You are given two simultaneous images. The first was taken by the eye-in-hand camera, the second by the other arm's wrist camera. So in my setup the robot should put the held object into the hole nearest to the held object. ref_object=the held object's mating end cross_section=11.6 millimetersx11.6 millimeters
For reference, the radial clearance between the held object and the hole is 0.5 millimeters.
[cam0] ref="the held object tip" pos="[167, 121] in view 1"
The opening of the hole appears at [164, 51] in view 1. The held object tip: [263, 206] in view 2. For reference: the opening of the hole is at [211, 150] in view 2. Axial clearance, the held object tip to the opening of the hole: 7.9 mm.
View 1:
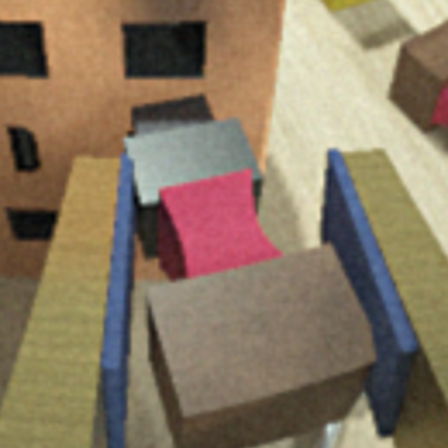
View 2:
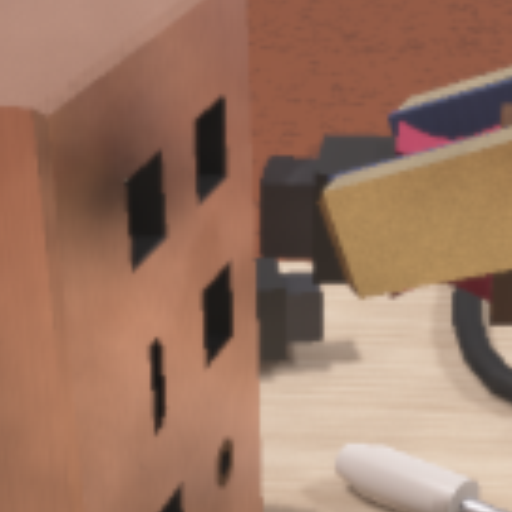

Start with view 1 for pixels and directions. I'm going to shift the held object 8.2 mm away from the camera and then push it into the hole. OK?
No. That move goes the wrong way. Swing the held object's rear end 12° left, pivoting on its tip. Move the held object 8.2 mm towards the camera. Then push it straight in.
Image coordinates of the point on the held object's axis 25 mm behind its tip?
[212, 251]
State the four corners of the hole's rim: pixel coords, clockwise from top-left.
[123, 23], [205, 22], [203, 77], [125, 78]
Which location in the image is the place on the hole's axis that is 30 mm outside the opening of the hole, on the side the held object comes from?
[170, 206]
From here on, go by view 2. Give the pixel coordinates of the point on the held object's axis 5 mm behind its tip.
[296, 207]
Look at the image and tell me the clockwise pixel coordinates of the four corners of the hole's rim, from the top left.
[193, 122], [223, 95], [227, 176], [198, 205]
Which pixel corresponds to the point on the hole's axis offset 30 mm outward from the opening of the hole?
[405, 165]
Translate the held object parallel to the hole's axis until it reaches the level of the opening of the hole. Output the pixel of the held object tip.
[214, 201]
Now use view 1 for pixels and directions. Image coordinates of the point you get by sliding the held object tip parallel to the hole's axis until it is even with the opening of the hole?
[166, 86]
